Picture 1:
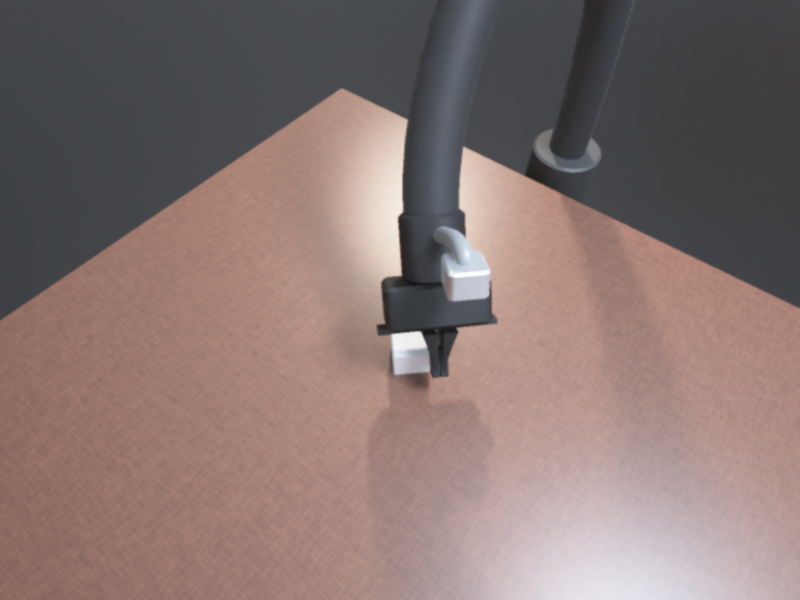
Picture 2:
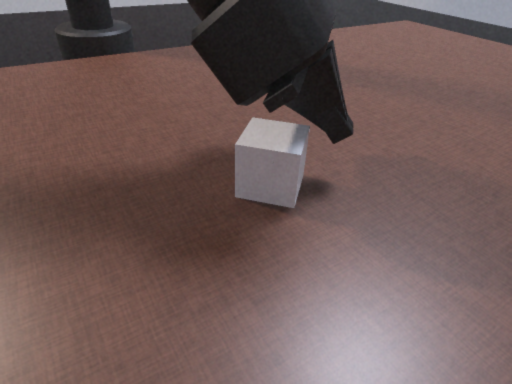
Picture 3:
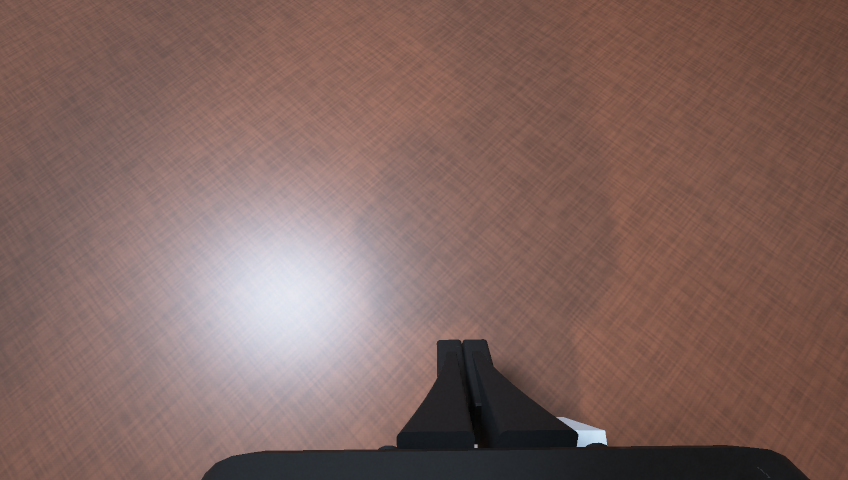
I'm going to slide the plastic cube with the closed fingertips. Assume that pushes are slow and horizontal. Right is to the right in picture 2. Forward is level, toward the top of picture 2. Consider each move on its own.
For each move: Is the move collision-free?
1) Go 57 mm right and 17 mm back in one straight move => Yes.
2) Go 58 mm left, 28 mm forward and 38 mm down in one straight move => No.
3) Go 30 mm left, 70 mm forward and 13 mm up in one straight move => Yes.
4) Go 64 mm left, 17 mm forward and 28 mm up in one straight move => No.
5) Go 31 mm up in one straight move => Yes.
